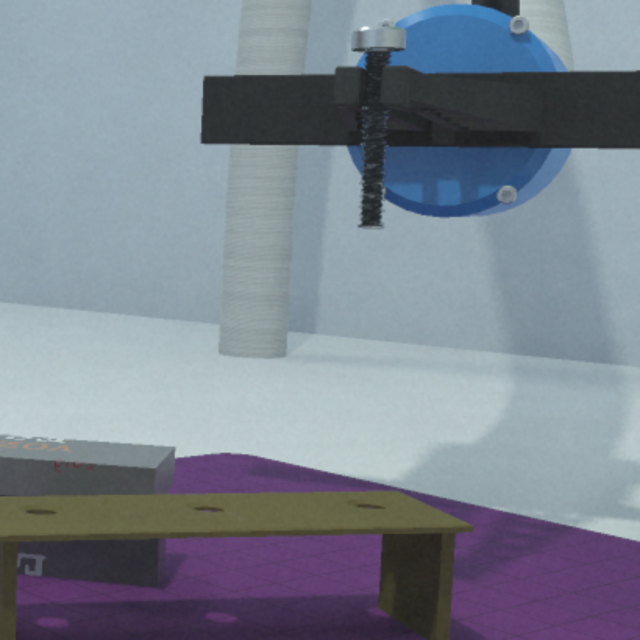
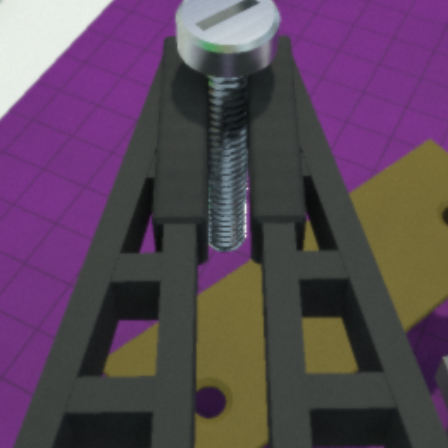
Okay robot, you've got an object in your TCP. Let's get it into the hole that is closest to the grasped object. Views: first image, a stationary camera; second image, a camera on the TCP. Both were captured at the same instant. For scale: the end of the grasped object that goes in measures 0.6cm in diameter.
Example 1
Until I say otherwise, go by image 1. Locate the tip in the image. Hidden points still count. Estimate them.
(370, 228)
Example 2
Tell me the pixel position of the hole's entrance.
(369, 504)
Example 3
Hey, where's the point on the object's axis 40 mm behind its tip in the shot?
(378, 41)
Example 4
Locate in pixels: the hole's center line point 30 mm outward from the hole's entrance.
(376, 369)
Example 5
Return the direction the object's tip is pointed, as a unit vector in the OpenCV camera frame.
[-0.01, 0.99, 0.11]
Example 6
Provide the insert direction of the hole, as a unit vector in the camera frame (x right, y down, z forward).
[-0.02, 0.99, 0.11]
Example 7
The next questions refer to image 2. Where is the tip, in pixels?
(224, 236)
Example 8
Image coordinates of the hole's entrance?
(209, 400)
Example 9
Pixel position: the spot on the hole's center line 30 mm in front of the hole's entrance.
(206, 326)
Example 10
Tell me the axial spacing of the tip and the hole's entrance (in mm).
60.5 mm
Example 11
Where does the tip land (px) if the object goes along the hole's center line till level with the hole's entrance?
(226, 410)
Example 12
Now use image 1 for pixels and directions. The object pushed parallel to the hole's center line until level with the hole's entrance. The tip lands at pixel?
(356, 500)
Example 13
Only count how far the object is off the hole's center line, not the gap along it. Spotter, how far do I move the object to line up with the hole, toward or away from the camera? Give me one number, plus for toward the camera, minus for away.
+2.8 mm
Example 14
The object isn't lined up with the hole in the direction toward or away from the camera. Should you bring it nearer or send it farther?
Nearer
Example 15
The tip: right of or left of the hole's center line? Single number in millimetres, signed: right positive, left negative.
-2.9
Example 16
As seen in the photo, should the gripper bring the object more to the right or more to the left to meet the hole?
It should bring it more to the right.
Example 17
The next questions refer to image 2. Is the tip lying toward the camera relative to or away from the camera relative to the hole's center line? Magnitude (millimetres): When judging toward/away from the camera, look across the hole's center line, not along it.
Toward, 2.2 mm
